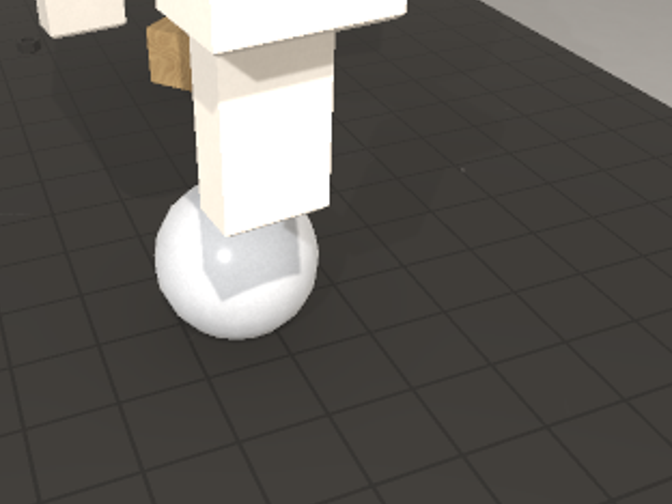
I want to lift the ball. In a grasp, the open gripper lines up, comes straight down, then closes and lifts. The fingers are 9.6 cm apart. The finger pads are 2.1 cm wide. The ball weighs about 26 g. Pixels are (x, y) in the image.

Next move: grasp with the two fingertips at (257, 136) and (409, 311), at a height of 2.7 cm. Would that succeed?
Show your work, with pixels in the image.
Way in: clear.
The fingers overlap it by 0.9 cm from their tips.
They only catch its edge, so the first finger pushes it aside.
Answer: No.
